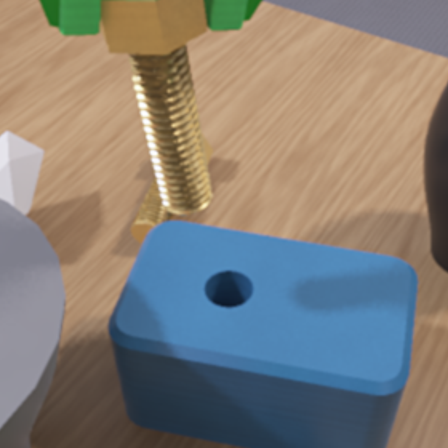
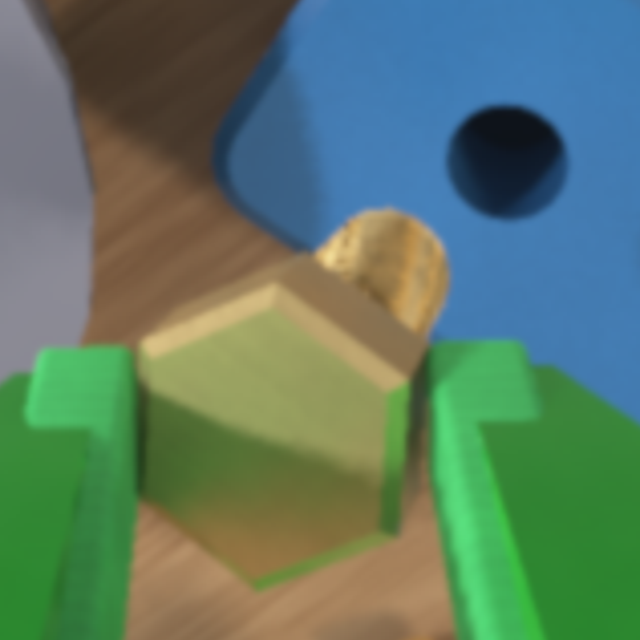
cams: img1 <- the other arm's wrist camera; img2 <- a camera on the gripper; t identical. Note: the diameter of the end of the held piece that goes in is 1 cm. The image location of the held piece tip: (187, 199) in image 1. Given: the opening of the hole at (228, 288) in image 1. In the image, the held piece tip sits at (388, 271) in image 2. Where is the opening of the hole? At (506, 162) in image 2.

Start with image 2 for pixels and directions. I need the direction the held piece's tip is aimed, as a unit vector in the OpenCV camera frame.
[0.29, -0.05, 0.96]
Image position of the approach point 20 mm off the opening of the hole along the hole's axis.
(500, 232)
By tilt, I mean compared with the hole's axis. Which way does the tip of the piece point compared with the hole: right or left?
Right
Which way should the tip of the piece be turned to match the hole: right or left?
Left
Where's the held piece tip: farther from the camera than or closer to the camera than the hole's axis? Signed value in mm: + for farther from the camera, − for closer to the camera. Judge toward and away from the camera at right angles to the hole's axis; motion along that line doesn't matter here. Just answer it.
+1.7
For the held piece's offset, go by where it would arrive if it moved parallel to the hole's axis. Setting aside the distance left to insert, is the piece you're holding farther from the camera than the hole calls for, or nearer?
Farther
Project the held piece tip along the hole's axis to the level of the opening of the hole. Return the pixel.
(415, 162)
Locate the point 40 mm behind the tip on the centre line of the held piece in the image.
(275, 426)
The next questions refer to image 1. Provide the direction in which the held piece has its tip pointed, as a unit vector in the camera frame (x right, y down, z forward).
[0.08, 0.71, 0.70]
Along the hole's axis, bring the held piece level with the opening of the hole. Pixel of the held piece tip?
(194, 299)
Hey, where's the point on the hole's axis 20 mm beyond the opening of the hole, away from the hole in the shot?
(228, 224)
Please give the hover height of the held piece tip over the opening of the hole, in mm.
29.7 mm
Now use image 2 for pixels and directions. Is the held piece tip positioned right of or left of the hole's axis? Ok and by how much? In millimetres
left, 8.1 mm
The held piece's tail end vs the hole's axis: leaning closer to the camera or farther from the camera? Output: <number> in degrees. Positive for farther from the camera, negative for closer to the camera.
-5.6
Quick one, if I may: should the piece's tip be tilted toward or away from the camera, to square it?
Toward
